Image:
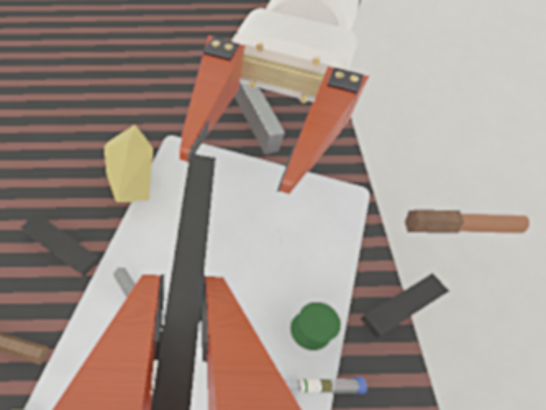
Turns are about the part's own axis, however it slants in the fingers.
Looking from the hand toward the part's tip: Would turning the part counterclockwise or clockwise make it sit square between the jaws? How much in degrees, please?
6° counterclockwise
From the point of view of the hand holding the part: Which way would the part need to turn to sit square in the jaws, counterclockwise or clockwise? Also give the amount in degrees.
6° counterclockwise
